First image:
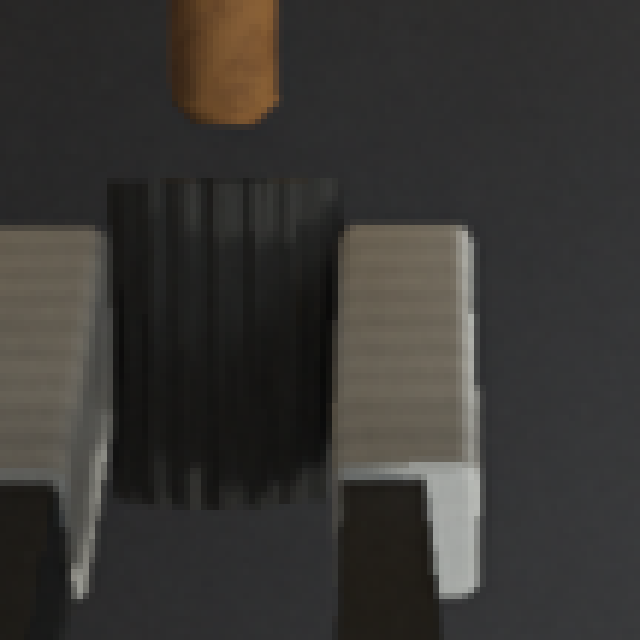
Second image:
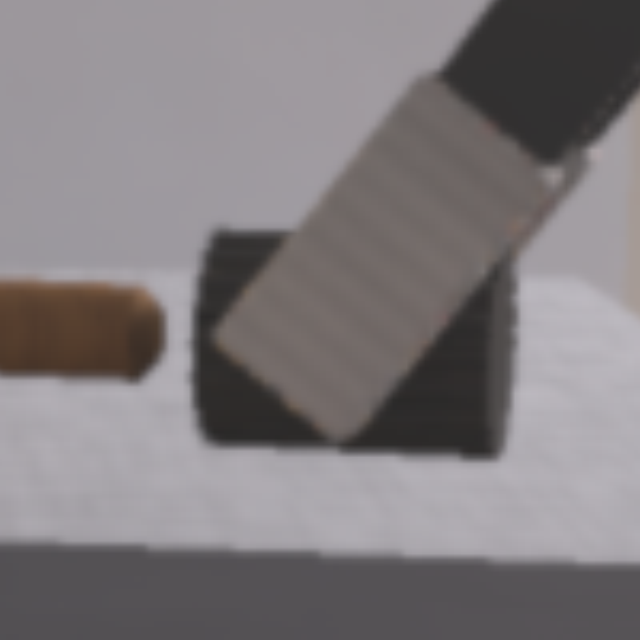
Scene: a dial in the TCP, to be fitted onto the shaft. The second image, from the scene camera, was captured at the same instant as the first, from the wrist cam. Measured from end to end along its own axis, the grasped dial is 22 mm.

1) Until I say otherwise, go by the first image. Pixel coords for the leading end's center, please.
[225, 179]

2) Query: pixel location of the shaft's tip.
[224, 123]

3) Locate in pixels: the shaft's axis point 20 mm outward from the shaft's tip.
[228, 402]

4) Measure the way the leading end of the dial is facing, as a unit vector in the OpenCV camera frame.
[-0.01, -1.00, -0.06]

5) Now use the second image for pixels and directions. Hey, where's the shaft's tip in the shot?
[161, 334]

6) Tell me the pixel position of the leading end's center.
[211, 337]

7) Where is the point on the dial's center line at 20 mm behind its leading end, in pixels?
[472, 349]

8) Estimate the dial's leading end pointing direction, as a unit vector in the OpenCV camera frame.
[-0.99, -0.05, 0.16]

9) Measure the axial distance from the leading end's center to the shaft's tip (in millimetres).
4.0 mm

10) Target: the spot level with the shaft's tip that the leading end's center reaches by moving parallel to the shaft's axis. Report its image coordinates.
[161, 334]

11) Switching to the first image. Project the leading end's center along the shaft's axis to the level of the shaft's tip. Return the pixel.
[224, 123]
